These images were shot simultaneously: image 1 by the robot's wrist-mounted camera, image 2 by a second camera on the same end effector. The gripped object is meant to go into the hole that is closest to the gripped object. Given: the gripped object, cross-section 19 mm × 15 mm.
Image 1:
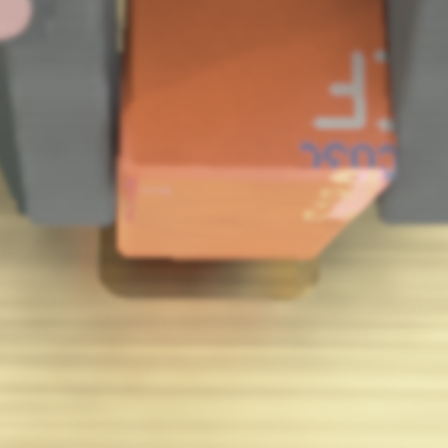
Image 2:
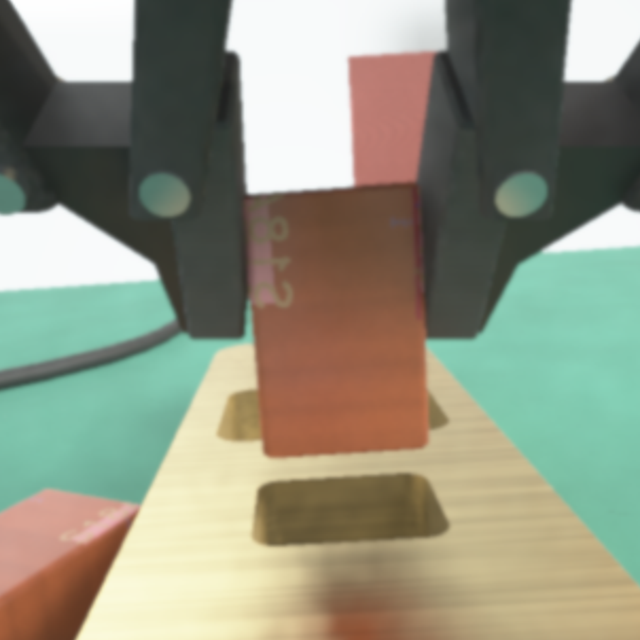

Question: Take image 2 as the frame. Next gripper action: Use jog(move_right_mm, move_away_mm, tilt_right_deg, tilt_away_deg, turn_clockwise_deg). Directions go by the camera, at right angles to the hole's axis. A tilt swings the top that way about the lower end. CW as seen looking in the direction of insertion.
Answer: jog(0.0, 0.4, 0, 0, 0)
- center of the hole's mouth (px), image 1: [208, 208]
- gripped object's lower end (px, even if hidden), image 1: [217, 182]
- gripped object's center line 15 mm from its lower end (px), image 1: [235, 135]
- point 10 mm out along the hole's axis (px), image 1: [217, 184]
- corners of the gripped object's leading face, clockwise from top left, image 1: [126, 112], [306, 116], [310, 252], [124, 250]
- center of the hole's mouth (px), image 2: [346, 505]
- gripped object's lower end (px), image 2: [342, 434]
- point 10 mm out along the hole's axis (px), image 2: [342, 430]
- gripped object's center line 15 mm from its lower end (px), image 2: [335, 314]
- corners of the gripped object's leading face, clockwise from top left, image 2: [271, 421], [405, 412], [424, 449], [268, 459]
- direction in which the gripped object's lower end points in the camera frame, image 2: [0.07, 0.98, 0.20]
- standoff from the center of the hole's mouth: 10 mm
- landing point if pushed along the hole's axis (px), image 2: [345, 507]
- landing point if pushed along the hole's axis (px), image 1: [209, 204]
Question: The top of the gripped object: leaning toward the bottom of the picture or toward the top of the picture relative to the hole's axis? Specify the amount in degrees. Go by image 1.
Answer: 0°
